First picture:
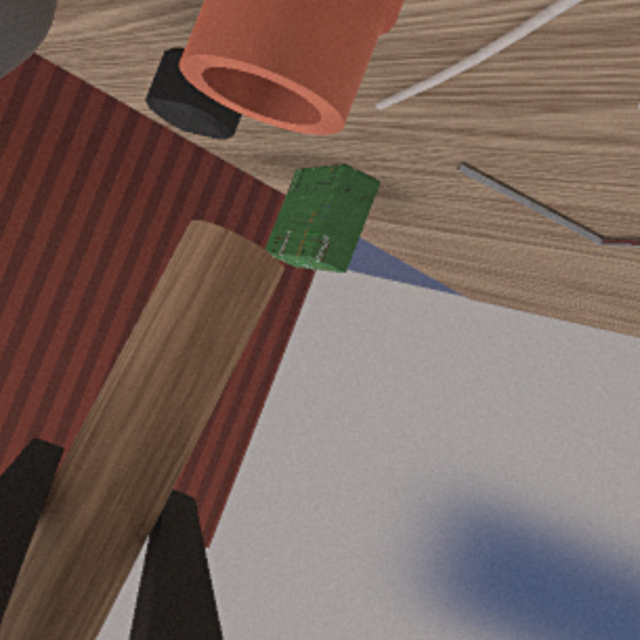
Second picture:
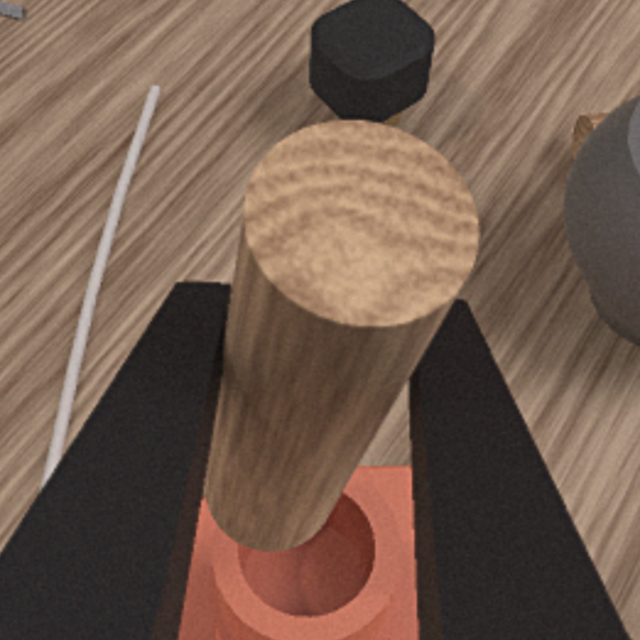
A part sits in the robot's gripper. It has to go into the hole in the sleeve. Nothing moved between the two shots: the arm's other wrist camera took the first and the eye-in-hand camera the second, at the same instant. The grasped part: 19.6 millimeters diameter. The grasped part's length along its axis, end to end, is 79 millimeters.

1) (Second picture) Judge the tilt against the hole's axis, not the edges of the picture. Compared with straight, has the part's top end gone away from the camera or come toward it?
Toward
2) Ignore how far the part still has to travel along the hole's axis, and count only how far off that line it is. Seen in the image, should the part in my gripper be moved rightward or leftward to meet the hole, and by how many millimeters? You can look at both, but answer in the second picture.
Rightward, 6.0 mm
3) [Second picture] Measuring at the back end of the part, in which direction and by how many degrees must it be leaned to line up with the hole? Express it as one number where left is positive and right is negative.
+6°
